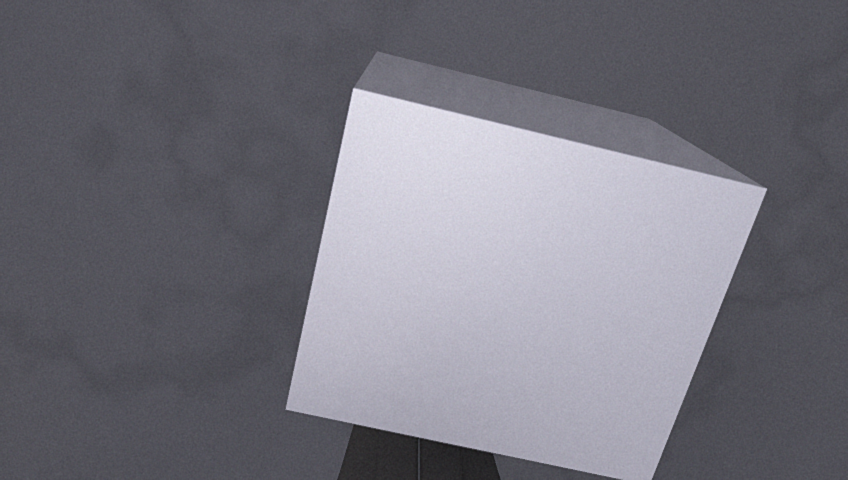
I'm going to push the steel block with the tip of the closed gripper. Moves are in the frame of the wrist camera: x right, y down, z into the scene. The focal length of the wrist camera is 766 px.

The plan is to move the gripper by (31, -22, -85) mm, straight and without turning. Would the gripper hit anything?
Yes

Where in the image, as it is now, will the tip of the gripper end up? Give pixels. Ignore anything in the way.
(756, 421)

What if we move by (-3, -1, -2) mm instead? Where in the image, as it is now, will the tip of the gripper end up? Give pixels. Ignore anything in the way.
(403, 430)
